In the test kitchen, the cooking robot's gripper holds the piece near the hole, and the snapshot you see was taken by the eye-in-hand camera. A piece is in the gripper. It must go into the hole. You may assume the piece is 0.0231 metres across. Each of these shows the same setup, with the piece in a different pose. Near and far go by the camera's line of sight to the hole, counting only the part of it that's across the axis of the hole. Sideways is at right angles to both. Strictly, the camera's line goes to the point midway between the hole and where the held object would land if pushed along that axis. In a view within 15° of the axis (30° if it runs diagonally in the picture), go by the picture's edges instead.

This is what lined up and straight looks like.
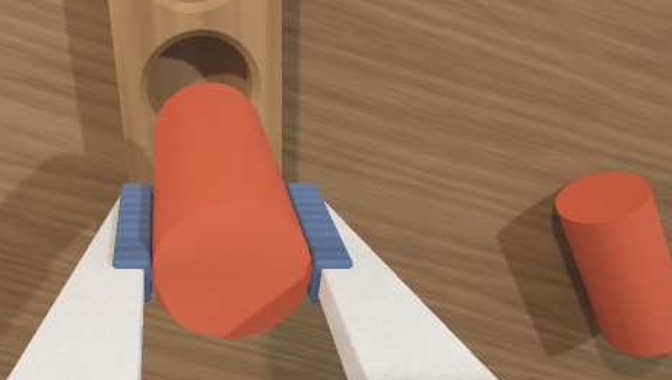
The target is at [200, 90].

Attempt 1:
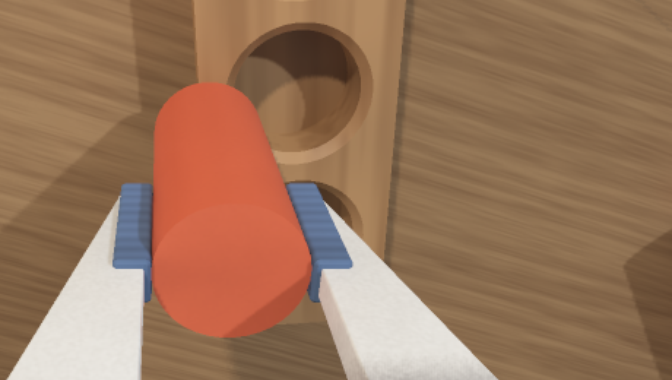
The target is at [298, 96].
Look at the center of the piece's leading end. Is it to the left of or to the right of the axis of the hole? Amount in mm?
left, 20.7 mm
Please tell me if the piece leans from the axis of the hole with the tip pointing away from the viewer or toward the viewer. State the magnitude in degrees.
0°
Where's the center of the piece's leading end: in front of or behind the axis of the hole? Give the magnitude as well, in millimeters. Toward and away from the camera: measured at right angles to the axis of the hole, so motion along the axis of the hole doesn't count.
behind, 0.7 mm
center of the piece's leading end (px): [207, 133]
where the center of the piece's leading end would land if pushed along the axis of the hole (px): [207, 133]

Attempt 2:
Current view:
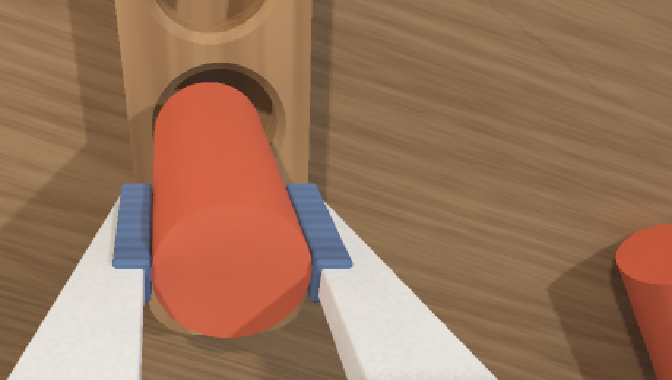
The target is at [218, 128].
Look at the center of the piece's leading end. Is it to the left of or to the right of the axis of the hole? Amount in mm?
left, 2.5 mm
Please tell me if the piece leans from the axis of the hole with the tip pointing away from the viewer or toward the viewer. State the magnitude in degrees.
0°
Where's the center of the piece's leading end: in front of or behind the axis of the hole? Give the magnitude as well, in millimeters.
in front, 3.0 mm
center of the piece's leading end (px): [207, 133]
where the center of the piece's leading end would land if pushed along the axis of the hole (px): [207, 116]

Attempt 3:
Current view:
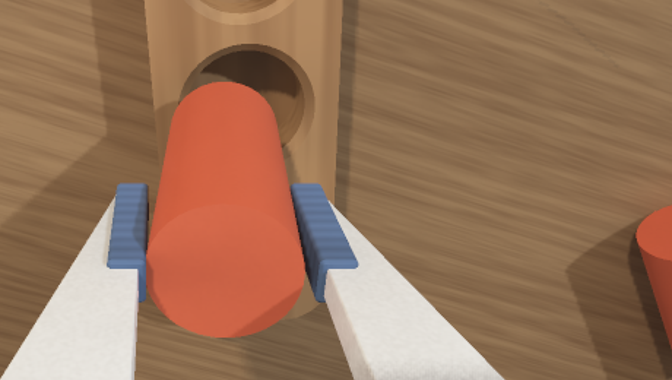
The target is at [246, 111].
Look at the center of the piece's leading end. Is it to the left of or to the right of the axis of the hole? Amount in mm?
left, 5.9 mm
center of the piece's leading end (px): [223, 133]
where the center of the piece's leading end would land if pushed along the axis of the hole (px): [220, 117]
